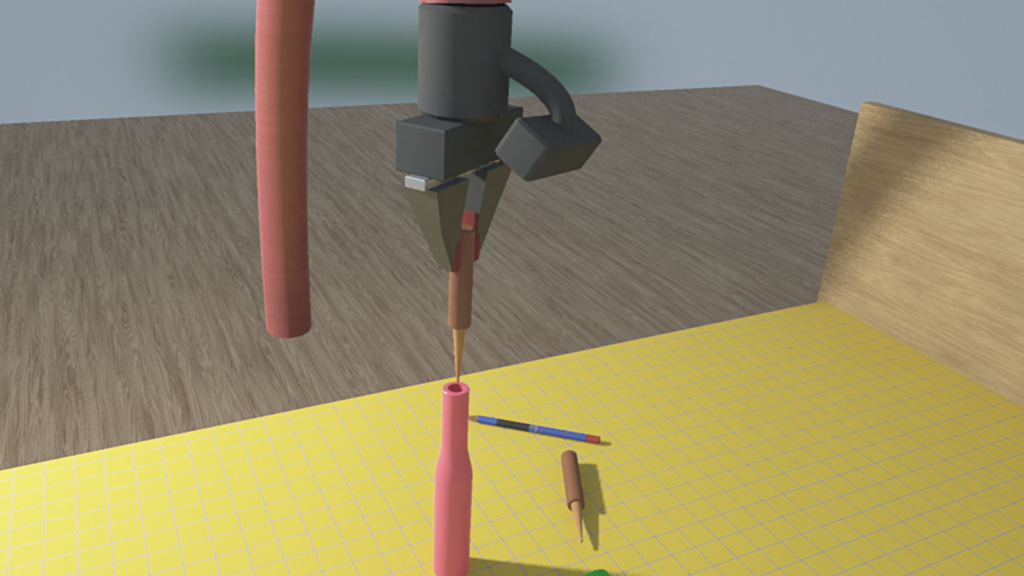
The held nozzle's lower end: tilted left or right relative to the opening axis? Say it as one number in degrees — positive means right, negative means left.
0
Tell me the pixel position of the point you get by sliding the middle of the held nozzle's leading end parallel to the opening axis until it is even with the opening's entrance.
[457, 388]
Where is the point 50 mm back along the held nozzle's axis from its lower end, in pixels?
[460, 313]
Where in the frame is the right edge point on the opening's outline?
[464, 388]
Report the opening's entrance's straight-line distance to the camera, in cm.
54.1 cm
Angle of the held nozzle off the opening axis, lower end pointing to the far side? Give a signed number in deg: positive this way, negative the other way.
1
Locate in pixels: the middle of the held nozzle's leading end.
[457, 382]
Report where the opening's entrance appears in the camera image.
[456, 387]
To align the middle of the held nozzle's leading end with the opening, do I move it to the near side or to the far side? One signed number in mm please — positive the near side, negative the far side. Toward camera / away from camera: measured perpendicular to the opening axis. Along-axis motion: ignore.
-0.2
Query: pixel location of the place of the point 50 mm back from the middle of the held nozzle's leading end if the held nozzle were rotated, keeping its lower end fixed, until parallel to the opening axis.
[459, 313]
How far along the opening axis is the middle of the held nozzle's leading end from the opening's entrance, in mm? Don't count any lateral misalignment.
4.2 mm
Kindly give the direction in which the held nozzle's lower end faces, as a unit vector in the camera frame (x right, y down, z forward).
[-0.06, 0.91, 0.42]
